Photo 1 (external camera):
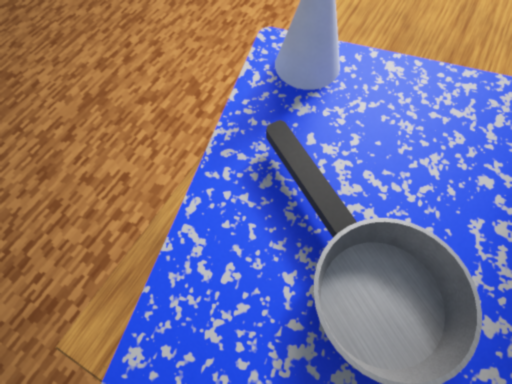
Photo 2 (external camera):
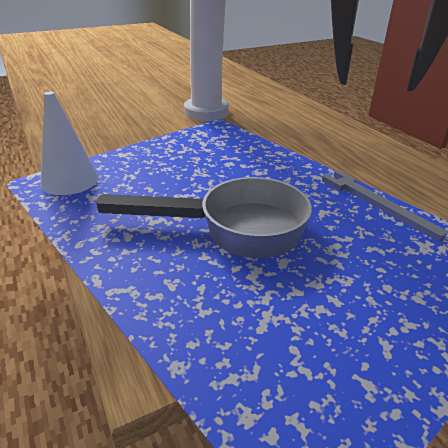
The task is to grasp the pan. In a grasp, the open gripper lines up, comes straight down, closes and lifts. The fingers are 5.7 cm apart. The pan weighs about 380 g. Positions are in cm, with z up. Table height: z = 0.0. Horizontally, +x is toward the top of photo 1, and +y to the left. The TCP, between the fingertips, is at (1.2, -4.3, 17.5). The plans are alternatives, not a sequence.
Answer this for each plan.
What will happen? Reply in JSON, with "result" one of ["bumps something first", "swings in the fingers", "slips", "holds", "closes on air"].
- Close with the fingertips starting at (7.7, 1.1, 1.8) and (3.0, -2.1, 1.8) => {"result": "swings in the fingers"}
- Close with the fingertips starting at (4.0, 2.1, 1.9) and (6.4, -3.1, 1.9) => {"result": "bumps something first"}
